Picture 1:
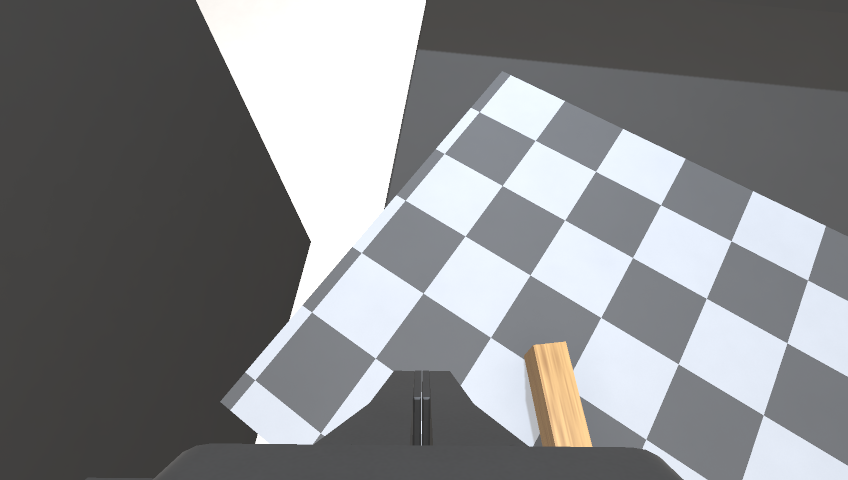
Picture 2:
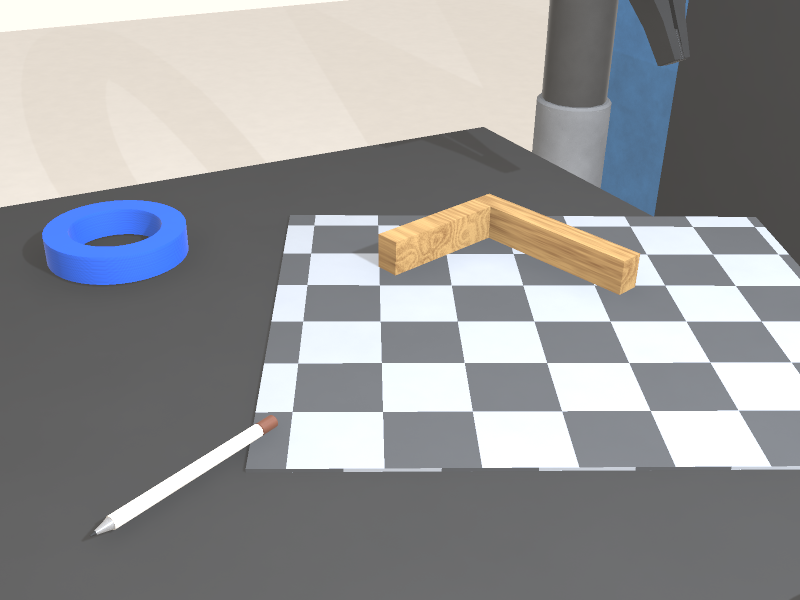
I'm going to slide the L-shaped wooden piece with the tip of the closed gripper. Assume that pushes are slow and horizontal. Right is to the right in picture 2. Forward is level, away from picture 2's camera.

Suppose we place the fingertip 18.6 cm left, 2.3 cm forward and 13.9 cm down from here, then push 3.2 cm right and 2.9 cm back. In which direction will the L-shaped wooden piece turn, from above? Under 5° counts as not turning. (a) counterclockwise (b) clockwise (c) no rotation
c
